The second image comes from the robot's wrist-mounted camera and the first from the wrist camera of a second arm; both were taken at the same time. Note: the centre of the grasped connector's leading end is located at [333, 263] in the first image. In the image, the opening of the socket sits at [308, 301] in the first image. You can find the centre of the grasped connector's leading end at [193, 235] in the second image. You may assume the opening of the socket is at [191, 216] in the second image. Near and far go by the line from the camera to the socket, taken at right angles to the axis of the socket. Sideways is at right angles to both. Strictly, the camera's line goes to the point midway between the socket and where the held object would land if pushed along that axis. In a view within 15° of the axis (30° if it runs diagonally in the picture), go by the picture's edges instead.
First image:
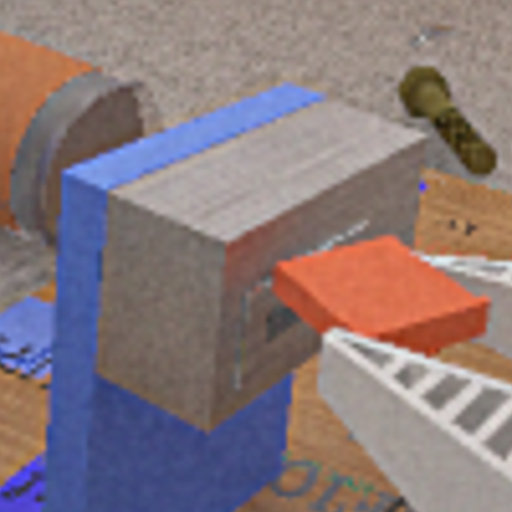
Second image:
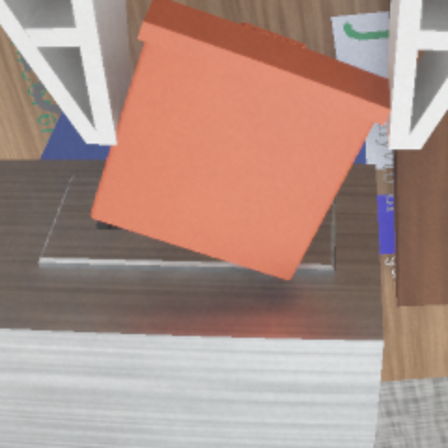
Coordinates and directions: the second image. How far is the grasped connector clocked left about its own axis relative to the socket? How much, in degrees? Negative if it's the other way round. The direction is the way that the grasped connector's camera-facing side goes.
0
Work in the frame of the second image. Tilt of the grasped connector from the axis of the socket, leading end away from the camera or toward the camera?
away
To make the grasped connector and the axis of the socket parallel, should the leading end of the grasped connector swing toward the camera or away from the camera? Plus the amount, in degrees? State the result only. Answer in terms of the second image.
5° toward
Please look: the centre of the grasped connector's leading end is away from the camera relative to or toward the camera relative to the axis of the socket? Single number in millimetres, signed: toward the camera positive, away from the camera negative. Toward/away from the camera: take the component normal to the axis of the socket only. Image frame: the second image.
10.4
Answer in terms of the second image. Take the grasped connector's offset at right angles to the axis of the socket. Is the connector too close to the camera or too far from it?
Too close
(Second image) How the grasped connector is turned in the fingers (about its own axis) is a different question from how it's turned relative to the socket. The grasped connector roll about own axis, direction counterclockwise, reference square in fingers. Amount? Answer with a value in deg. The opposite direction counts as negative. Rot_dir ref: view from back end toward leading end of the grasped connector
0
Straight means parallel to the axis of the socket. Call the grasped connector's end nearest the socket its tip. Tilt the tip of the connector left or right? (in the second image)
Right
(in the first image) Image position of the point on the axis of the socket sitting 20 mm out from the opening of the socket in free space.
[405, 343]
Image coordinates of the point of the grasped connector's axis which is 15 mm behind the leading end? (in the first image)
[385, 304]
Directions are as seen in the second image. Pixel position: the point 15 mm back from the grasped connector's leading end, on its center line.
[235, 134]
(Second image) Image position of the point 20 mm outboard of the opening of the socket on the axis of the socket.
[179, 79]
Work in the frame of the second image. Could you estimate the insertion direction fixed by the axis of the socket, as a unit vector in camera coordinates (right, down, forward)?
[-0.03, 0.76, 0.64]
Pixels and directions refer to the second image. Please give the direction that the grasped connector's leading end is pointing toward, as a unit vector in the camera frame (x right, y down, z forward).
[-0.39, 0.70, 0.60]
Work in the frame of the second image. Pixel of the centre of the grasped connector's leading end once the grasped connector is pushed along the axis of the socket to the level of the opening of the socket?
[197, 270]
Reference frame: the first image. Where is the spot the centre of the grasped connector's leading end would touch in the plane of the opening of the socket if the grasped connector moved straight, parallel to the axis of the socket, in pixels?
[307, 252]
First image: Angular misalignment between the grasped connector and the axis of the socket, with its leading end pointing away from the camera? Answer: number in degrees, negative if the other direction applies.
19
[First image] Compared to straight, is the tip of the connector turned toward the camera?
No
